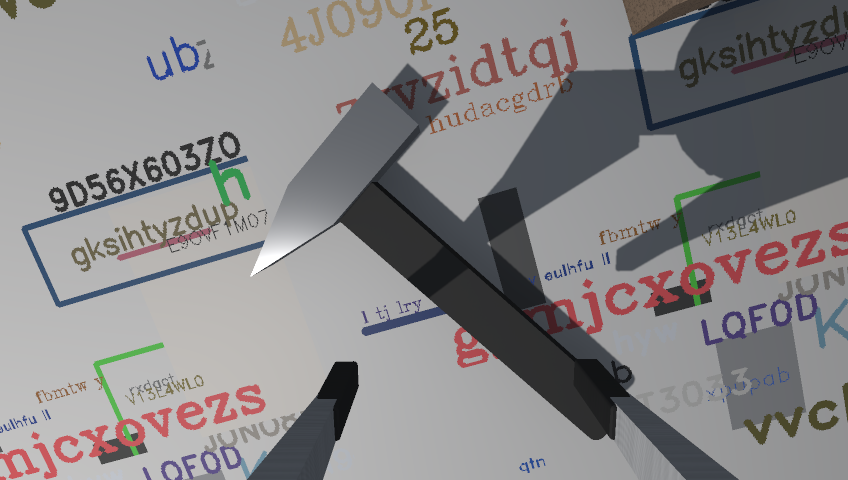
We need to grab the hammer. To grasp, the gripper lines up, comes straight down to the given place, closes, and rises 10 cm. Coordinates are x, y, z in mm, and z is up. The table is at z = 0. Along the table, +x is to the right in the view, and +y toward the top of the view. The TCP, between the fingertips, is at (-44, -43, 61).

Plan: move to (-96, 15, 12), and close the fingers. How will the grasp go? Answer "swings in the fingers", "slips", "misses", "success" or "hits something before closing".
success
